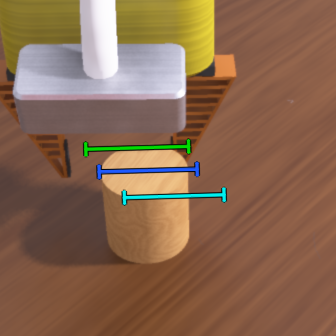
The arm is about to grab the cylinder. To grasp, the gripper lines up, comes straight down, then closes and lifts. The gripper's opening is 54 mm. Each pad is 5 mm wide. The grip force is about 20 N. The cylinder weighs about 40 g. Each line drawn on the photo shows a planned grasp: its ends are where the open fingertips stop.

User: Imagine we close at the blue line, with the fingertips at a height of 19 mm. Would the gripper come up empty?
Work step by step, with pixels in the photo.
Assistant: Open fingertips: [99, 171] and [197, 169]
Way in: clear.
Between the pads: nothing. They close 7 mm to the side of it.
Answer: Yes
